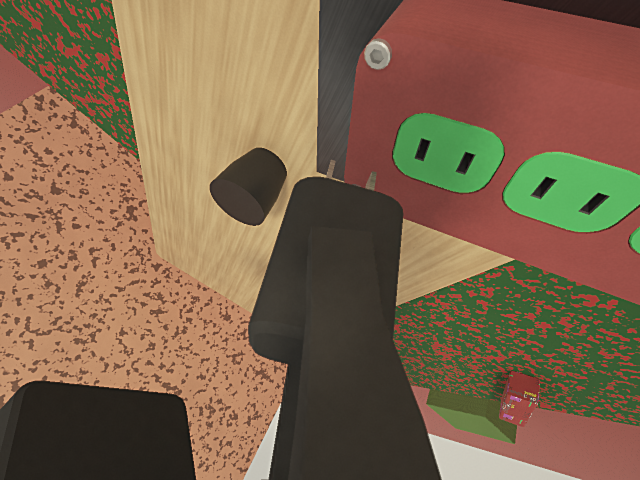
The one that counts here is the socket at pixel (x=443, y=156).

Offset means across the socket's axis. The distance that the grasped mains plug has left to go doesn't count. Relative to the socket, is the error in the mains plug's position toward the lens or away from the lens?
Away from the lens

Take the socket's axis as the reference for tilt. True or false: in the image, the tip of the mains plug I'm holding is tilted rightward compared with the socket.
False

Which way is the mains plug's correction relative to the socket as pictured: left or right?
Right

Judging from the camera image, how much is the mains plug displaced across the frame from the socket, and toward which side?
22.5 mm toward the left

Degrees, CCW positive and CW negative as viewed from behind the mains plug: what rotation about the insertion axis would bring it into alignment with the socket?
9°

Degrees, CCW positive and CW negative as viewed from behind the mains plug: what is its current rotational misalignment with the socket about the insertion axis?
-9°
